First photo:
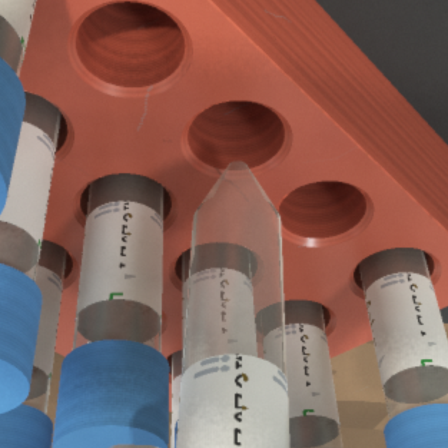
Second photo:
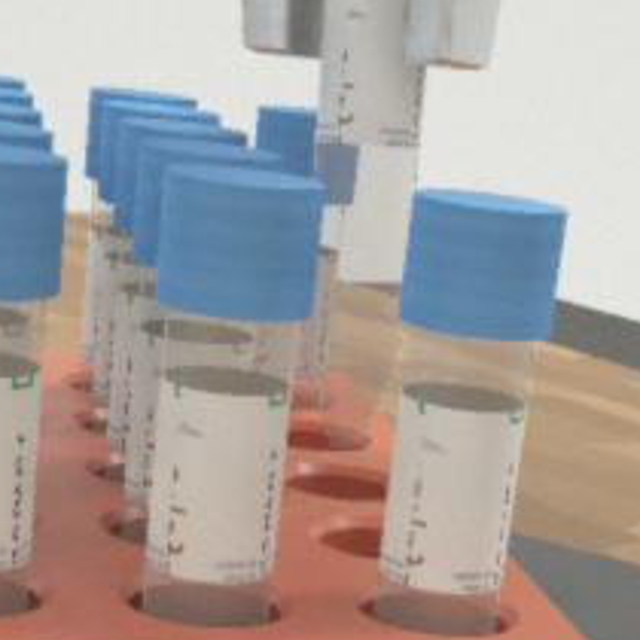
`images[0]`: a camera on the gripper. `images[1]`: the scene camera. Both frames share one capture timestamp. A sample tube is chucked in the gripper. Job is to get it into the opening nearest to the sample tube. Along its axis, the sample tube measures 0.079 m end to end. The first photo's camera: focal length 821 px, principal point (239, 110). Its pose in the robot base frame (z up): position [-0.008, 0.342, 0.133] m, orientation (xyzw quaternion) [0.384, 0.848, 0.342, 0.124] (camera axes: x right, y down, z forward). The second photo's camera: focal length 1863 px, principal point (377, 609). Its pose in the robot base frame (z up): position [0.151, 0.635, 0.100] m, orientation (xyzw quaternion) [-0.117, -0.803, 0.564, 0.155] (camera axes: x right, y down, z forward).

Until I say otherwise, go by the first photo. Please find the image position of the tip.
(237, 168)
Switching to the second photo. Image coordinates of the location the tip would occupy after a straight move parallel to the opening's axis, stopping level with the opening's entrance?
(340, 483)
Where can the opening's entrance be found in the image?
(344, 481)
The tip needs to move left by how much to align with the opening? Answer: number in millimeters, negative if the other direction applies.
-1
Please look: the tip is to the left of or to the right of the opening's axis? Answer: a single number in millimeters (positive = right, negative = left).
-1
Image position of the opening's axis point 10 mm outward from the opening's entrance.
(352, 409)
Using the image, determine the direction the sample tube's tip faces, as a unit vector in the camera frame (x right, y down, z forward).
[-0.08, 0.97, 0.25]
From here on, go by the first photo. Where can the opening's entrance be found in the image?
(236, 141)
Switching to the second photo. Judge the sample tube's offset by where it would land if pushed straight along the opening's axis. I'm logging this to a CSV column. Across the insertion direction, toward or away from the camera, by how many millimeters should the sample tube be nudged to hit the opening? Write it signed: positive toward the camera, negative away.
-1
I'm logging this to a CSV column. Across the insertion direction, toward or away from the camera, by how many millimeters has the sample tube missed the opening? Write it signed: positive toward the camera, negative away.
1
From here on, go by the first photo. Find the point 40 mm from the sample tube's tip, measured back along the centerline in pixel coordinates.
(233, 391)
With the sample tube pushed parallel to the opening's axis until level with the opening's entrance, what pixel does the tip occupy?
(236, 146)
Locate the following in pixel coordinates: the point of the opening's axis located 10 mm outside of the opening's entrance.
(239, 186)
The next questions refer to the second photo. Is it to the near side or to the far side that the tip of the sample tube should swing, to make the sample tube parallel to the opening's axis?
Far side
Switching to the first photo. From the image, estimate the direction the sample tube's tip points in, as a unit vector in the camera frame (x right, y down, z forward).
[0.01, -0.64, 0.77]
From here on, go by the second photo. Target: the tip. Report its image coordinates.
(344, 447)
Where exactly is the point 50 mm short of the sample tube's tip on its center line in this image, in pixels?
(374, 56)
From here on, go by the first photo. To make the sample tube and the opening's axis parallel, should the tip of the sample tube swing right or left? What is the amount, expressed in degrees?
Left, 4°
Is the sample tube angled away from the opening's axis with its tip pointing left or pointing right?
Right
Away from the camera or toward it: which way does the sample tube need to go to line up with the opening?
toward
